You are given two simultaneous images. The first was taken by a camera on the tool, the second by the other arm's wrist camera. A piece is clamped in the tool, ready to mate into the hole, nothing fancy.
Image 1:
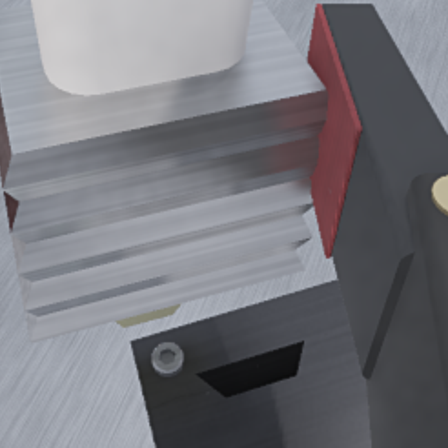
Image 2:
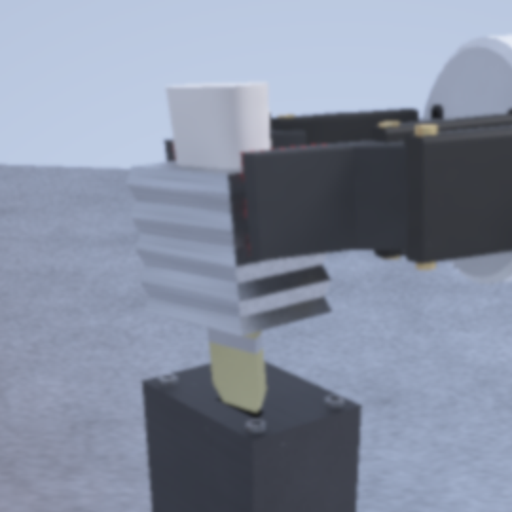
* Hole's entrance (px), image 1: (255, 371)
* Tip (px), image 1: (145, 312)
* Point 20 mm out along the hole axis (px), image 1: (254, 307)
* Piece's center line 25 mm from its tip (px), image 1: (145, 217)
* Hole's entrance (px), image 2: (243, 407)
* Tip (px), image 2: (245, 405)
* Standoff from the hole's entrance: 8.4 mm
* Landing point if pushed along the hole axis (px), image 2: (245, 435)
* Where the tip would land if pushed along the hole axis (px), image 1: (150, 337)

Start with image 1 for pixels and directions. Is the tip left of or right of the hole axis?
Left

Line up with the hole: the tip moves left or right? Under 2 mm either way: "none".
Right

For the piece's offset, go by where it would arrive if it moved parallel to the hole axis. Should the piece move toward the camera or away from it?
toward

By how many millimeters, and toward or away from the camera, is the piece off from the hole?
7.8 mm away from the camera.

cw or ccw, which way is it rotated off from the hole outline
ccw

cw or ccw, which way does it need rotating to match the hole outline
cw

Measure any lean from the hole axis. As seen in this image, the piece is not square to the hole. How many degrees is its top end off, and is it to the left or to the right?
6.0 degrees, to the right

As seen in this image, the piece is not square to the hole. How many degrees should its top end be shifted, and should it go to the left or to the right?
6.0 degrees, to the left

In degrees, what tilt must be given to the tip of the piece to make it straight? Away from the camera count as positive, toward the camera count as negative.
+1.6°

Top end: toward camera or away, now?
away

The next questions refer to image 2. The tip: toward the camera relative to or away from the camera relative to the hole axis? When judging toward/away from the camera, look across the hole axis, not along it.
Toward

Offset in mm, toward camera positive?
19.0 mm
